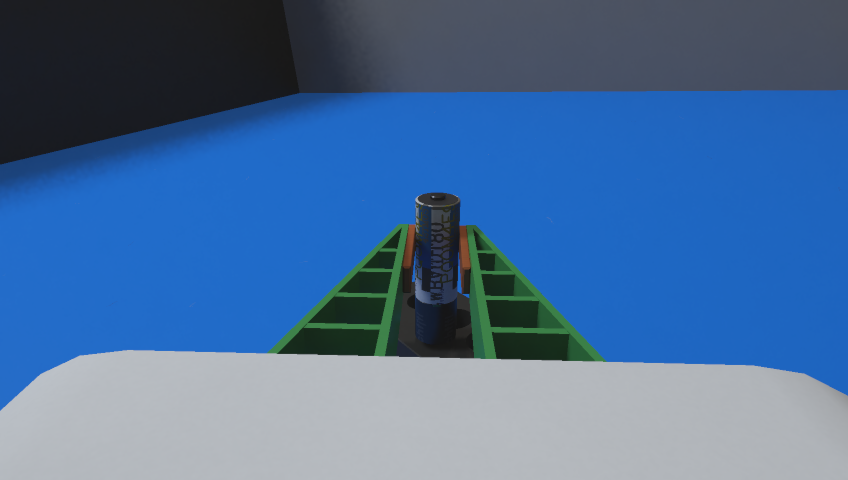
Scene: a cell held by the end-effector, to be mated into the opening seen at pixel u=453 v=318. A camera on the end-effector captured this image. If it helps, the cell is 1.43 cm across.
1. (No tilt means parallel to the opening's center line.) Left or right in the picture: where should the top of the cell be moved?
Left
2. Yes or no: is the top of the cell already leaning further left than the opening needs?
no
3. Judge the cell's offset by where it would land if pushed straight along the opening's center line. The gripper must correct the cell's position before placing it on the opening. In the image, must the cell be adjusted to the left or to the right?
To the right
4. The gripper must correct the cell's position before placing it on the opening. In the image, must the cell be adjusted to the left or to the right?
To the right
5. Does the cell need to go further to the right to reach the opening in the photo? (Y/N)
Y
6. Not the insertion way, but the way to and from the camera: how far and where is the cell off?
12 mm too close to the camera
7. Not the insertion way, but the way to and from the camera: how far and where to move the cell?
12 mm farther from the camera
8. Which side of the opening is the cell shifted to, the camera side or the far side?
The camera side, 12 mm.
